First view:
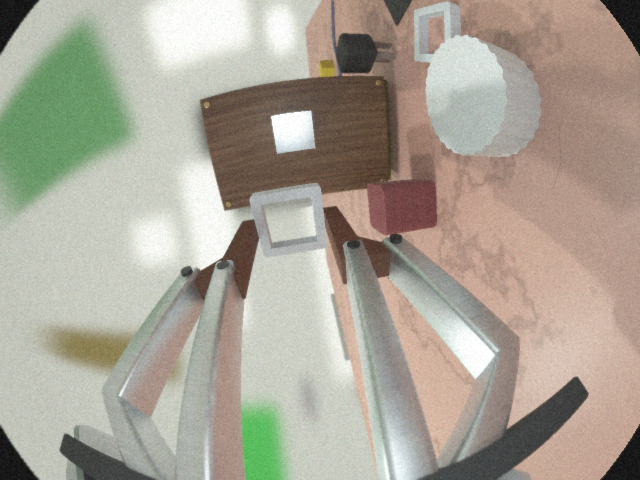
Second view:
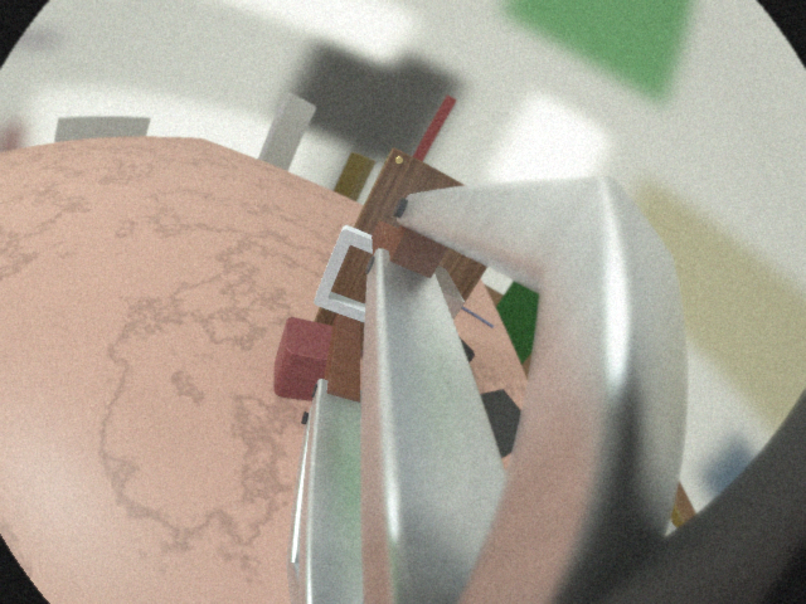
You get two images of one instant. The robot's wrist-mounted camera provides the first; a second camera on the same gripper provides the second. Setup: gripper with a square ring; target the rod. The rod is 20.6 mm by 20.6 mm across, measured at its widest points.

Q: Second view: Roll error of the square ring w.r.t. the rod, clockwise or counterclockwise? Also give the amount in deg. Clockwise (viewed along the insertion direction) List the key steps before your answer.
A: Across its leading end, its midline runs from [328, 261] to [403, 291]
Matched to the rod, that would run from [328, 261] to [403, 291]
So it's rolled about 0°
=> 0 deg
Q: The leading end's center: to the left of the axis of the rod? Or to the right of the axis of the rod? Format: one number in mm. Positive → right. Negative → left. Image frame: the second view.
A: -28.5
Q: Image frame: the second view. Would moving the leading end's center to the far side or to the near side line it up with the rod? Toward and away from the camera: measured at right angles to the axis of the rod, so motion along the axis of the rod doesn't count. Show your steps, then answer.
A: Leading end at [366, 276], rod at [438, 311]
Gap along the axis ≈ 13.9 mm
Pushed straight on, it lands at [367, 264]
Its miss has a component of 61.0 px to the near side
Scale that way ≈ 1.84 px/mm
Offset = 61.0 / 1.84 = 33.2 mm
=> far side
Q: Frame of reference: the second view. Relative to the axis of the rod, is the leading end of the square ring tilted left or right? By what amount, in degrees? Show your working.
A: Leading end at [366, 276]
10 mm back along its center line: [367, 287]
If it were straight, that would be at [366, 287]
The difference has a component of 0.6 px right
At about 2.57 px/mm, that's 0.6 / 2.57 = 0.2 mm
Its tail end leans asin(0.2 / 10) = 1° that way, so its leading end points left
=> 1 deg left
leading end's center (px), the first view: [290, 218]
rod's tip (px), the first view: [293, 132]
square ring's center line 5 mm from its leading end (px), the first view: [290, 222]
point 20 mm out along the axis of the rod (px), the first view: [294, 134]
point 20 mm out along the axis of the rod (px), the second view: [446, 333]
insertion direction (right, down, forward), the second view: [-0.09, -0.48, 0.87]
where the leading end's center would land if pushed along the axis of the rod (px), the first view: [289, 208]
